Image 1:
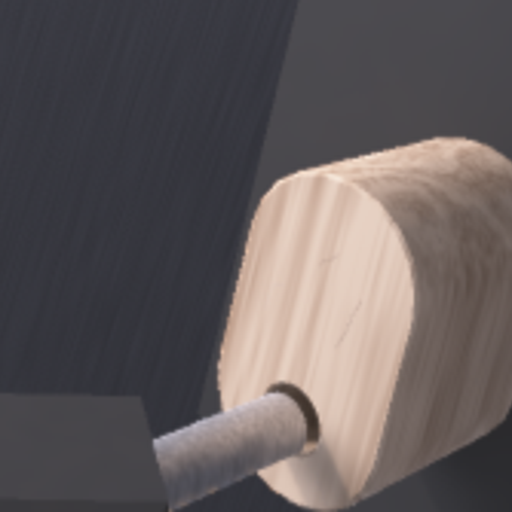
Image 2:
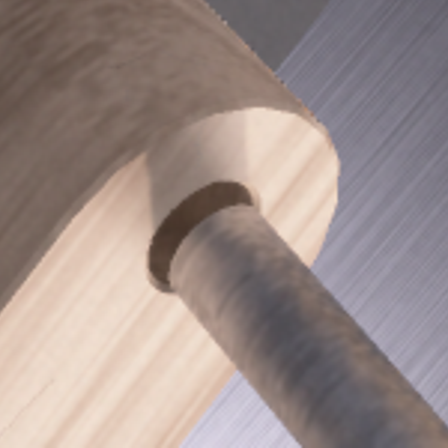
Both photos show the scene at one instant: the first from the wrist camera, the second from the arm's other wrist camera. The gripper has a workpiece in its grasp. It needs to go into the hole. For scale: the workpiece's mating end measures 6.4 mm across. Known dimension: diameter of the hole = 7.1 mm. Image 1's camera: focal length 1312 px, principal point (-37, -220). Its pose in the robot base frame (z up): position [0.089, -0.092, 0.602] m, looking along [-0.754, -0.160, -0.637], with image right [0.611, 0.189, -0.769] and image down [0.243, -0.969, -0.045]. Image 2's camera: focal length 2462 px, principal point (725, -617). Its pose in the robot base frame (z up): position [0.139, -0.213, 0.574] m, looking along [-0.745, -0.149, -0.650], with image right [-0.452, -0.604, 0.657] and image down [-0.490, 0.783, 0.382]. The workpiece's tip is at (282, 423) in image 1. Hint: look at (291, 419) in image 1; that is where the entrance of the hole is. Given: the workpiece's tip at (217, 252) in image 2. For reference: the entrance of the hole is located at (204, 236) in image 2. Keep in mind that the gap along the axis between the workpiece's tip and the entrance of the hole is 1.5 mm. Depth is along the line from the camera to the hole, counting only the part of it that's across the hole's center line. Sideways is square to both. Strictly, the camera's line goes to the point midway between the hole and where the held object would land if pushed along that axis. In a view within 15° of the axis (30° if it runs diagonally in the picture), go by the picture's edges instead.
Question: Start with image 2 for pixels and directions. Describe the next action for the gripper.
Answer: It's lined up and straight, so push it straight in.
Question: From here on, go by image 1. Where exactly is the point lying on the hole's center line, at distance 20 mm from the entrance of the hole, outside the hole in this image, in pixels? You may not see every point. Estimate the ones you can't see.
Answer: (170, 472)
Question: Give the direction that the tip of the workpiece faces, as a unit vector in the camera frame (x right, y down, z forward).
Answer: [0.77, 0.05, 0.64]
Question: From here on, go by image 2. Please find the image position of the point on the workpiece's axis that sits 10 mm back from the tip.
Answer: (310, 361)
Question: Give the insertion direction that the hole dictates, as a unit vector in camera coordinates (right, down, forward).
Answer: [-0.66, -0.38, 0.65]
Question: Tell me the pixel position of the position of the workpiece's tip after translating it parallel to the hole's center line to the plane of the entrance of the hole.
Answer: (204, 236)
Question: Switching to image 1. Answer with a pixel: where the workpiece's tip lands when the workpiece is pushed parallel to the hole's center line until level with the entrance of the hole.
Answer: (291, 419)
